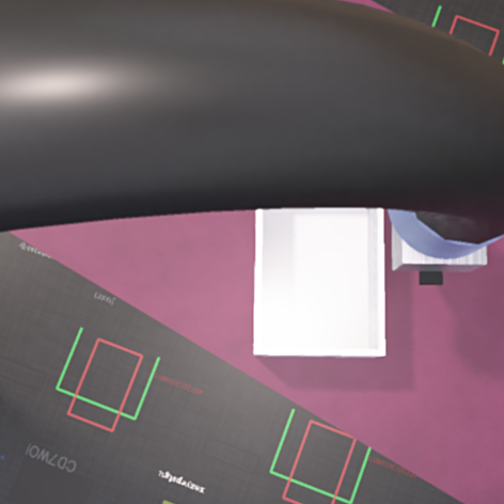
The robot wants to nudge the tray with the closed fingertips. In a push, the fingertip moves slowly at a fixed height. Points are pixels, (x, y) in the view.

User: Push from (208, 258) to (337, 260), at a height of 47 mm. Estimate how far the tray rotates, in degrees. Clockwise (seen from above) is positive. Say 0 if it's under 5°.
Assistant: 0
